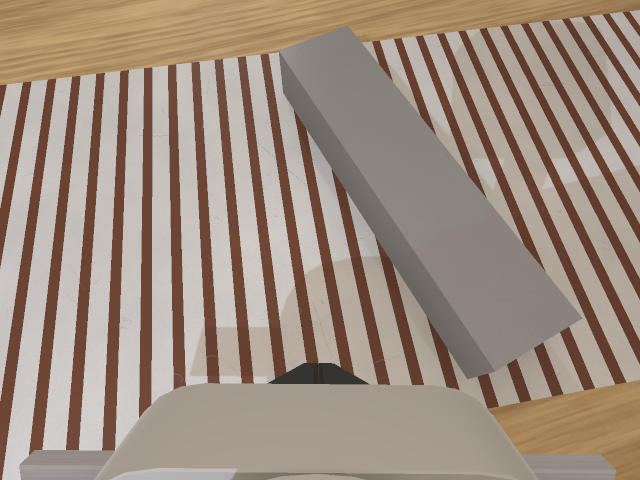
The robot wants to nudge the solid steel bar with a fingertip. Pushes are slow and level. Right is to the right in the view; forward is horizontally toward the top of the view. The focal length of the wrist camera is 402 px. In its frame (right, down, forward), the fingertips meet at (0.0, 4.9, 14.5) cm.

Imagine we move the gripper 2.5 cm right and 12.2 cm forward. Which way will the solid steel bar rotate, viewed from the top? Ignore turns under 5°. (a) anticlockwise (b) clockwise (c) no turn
b

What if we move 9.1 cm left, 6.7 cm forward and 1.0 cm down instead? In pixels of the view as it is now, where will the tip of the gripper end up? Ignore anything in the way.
(118, 221)

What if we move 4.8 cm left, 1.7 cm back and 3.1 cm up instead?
(142, 427)

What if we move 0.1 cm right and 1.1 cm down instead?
(322, 377)

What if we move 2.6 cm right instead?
(389, 374)

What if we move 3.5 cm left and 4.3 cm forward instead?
(232, 262)
